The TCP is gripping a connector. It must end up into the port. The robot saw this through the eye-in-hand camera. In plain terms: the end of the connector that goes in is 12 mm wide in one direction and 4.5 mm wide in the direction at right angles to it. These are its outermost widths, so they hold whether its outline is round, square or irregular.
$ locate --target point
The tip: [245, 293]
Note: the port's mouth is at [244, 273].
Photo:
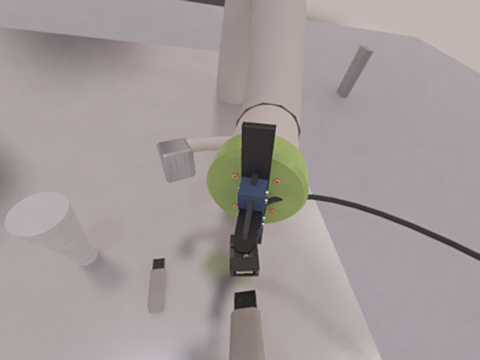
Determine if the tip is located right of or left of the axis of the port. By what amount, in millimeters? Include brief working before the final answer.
Tip at [245, 293], port at [244, 273]
Gap along the axis ≈ 8.4 mm
Pushed straight in, it lands at [244, 278]
Its miss has a component of 0.1 px right
Scale that way ≈ 1.71 px/mm
Offset = 0.1 / 1.71 = 0.1 mm
=> right, 0.1 mm
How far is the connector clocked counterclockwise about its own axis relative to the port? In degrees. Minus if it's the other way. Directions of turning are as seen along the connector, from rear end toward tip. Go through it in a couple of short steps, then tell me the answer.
Across its tip, its midline runs from [234, 295] to [255, 292]
Matched to the port, that would run from [234, 293] to [255, 293]
So it's rolled about 11° counterclockwise
=> 11
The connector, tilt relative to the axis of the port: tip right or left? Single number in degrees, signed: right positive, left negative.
0
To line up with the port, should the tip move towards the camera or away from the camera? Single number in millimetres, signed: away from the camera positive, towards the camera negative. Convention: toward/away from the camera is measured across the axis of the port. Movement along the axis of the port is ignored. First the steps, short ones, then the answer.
Tip at [245, 293], port at [244, 273]
Gap along the axis ≈ 8.4 mm
Pushed straight in, it lands at [244, 278]
Its miss has a component of 5.5 px away from the camera
Scale that way ≈ 0.76 px/mm
Offset = 5.5 / 0.76 = 7.2 mm
=> -7.2
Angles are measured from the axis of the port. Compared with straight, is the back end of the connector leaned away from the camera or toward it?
Toward the camera
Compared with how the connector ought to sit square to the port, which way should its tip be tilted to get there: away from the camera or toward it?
Toward it
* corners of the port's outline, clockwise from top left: [233, 271], [255, 271], [255, 275], [233, 275]
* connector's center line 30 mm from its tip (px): [246, 352]
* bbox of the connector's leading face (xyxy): [234, 289, 256, 297]
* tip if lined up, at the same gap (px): [245, 288]
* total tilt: 21 degrees
